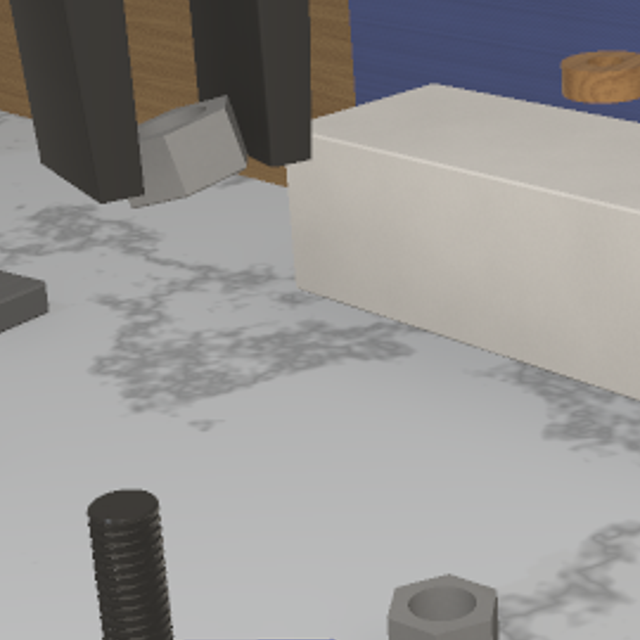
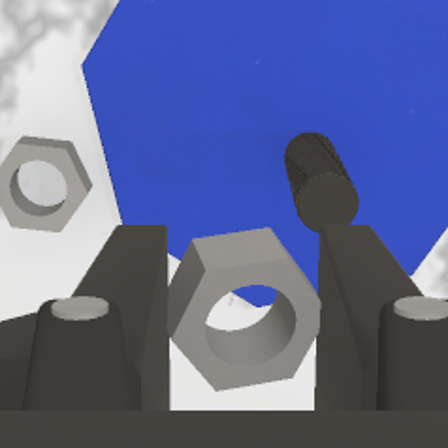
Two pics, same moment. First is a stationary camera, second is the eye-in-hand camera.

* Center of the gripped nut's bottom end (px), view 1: (191, 181)
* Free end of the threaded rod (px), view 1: (122, 504)
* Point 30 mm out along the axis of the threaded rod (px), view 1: (98, 296)
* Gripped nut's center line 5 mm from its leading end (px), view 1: (178, 146)
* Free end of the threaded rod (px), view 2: (327, 204)
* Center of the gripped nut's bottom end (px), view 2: (234, 292)
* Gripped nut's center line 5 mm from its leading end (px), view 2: (243, 311)
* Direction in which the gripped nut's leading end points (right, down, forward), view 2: [-0.21, -0.49, 0.84]
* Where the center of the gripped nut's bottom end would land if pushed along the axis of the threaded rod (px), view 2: (232, 209)
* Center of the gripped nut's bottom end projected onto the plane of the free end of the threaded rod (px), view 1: (220, 473)
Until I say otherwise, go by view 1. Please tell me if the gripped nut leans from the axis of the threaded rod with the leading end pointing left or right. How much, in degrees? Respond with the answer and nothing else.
15° right
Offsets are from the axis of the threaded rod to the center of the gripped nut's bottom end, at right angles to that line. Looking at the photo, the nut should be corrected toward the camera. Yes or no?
Yes
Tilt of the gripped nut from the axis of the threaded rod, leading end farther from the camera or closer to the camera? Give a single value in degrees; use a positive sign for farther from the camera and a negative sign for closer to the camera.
-6
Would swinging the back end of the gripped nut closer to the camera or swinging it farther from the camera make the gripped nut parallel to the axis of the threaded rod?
Closer
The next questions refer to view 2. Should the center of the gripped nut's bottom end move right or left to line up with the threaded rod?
Right
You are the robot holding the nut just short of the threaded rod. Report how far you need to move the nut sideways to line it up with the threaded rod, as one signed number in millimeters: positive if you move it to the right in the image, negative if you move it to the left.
+15 mm
